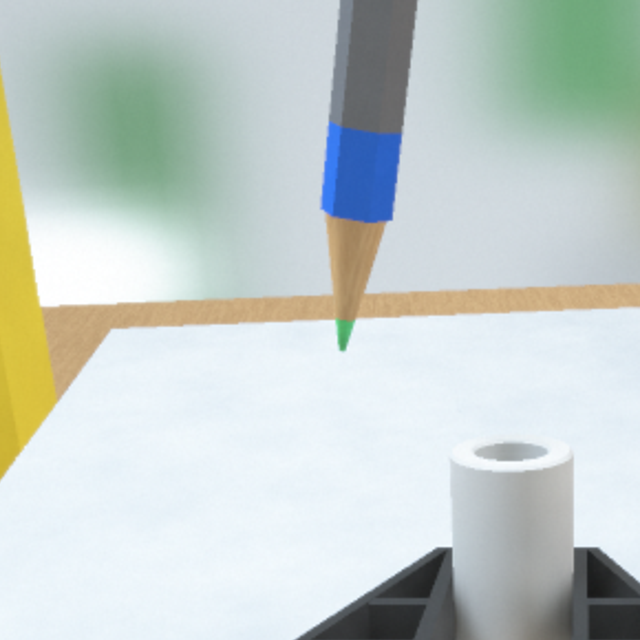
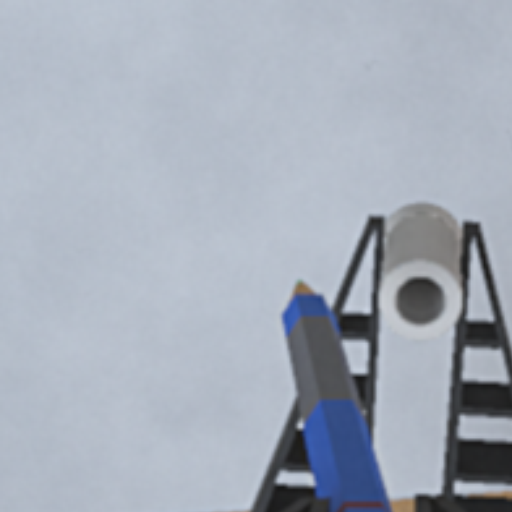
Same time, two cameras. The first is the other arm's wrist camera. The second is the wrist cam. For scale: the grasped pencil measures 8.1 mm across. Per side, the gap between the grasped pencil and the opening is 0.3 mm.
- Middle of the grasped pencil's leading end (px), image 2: (299, 281)
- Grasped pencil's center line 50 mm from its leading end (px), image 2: (330, 405)
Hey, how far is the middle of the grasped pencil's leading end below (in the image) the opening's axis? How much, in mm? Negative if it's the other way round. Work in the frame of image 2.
-6
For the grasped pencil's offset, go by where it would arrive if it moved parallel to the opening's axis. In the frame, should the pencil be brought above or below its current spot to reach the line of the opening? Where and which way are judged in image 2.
Below
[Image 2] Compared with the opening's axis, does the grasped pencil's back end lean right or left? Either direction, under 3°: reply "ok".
Right
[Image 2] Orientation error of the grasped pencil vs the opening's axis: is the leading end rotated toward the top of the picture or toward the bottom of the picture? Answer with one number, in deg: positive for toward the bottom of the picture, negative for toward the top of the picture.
-5
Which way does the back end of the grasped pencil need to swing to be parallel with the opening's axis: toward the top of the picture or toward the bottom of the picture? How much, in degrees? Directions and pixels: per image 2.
Up, 5°
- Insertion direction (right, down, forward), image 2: [-0.01, -0.28, 0.96]
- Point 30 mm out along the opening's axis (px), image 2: (419, 353)
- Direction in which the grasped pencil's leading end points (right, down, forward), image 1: [-0.17, 0.92, 0.35]
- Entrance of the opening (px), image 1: (511, 449)
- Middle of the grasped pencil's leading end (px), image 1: (342, 350)
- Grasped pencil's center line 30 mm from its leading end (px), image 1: (369, 86)
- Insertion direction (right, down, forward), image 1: [0.00, 0.96, 0.28]
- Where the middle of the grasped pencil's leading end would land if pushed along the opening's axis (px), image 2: (304, 265)
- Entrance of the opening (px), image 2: (420, 301)
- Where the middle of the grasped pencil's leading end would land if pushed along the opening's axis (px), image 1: (347, 438)
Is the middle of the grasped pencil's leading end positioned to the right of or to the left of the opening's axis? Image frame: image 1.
Left
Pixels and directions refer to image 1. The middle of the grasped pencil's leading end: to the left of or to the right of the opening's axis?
Left
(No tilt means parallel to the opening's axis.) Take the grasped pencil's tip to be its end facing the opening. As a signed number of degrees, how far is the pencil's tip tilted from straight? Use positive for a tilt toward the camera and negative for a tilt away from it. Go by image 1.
-5°
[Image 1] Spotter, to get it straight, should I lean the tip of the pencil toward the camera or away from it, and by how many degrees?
Toward the camera, 5°
